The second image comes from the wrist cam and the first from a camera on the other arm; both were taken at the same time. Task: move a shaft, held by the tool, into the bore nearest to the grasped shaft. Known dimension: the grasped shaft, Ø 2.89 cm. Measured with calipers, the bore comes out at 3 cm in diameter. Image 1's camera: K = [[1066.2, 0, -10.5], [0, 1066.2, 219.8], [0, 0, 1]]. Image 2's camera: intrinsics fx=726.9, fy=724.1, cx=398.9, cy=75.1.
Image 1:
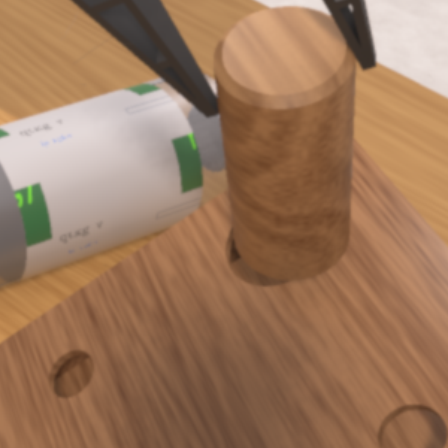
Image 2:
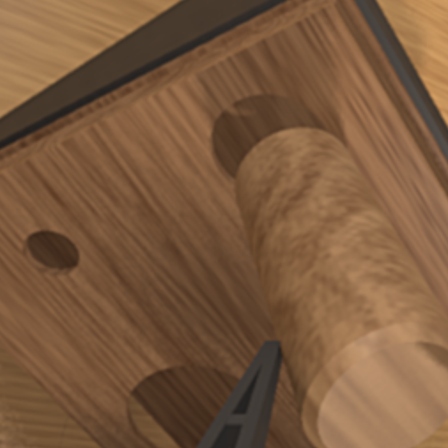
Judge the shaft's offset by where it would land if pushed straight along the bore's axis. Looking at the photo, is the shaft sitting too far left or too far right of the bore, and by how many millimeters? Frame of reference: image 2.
Too far right, 7.2 mm

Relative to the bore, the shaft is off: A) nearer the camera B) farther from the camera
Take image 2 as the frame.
B

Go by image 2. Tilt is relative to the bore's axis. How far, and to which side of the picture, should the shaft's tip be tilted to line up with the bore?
20° to the right

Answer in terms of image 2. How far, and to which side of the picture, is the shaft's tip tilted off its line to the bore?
20° to the left
